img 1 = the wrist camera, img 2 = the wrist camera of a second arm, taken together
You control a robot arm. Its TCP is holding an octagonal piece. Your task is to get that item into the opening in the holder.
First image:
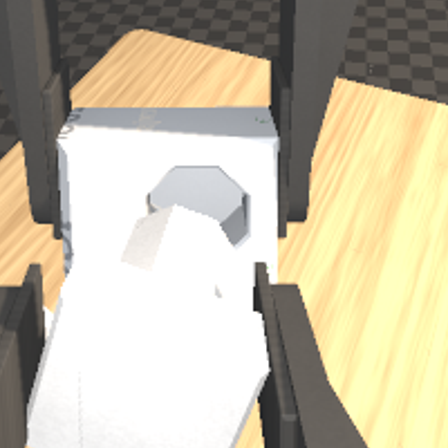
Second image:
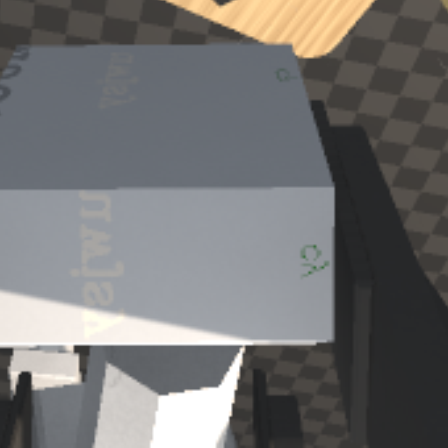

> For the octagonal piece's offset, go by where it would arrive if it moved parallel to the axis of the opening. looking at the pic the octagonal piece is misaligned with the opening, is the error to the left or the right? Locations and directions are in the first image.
to the left
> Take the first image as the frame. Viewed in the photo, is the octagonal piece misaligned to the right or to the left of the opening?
Left
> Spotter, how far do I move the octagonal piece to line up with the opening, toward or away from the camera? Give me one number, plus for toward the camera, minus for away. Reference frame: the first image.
+2 mm
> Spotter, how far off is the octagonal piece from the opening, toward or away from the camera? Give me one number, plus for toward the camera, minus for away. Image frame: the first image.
-2 mm
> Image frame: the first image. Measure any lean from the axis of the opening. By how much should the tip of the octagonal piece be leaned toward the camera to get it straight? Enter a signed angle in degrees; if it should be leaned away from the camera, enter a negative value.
-7°
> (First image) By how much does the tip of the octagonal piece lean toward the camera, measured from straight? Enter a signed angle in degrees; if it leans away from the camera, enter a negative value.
7°
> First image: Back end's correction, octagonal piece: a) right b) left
a
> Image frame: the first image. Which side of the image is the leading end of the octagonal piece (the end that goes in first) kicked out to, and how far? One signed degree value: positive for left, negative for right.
-9°
